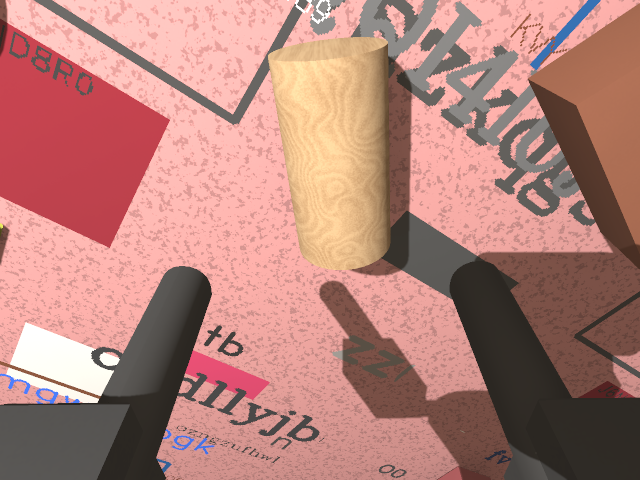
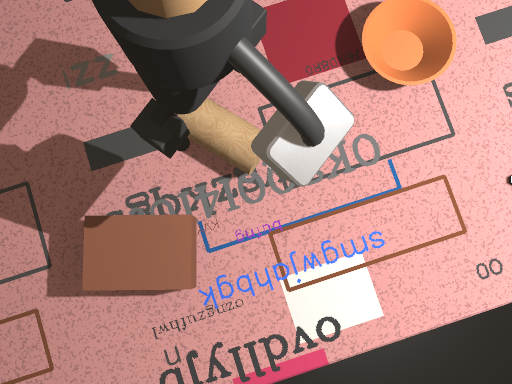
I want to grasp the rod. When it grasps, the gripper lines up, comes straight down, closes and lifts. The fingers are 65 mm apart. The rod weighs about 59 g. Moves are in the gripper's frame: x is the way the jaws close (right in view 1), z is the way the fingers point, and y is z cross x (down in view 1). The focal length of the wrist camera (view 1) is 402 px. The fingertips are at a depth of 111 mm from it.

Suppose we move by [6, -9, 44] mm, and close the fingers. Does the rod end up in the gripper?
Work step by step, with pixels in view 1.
Open fingertips: [254, 183] and [438, 179]
Their height above the table: 38 mm
Way in: clear.
The fingers overlap it by 2 mm from their tips.
They meet a corner or a slope.
That's too steep for friction to hold.
Answer: No.

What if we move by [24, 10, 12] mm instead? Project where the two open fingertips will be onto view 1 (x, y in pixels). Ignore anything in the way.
[303, 283] and [513, 280]
